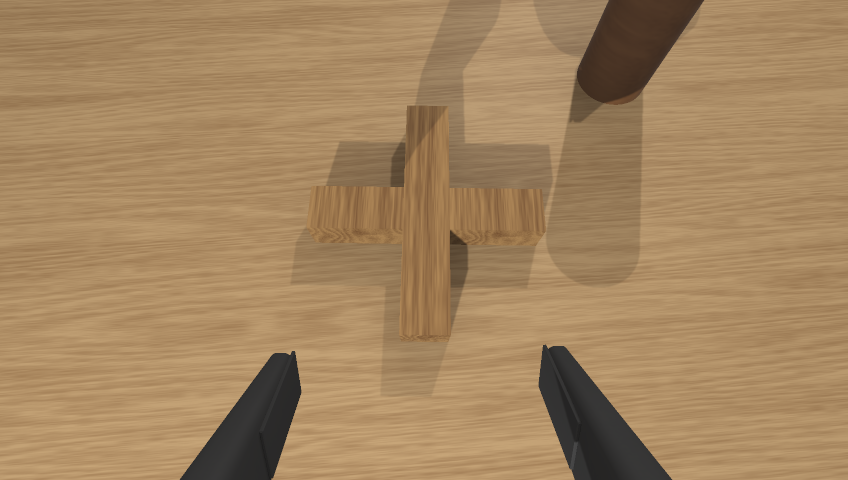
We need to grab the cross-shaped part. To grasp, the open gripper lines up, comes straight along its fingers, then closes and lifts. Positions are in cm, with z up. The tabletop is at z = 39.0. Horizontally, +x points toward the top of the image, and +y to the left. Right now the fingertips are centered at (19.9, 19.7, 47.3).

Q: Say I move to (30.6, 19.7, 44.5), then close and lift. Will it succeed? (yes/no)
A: no

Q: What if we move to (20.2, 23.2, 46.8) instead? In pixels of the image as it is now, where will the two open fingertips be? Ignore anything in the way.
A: (193, 364) and (425, 358)

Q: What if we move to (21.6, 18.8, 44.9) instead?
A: (344, 330) and (542, 325)

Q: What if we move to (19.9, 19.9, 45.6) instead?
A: (304, 376) and (520, 370)

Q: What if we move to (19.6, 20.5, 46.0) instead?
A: (285, 384) and (507, 378)
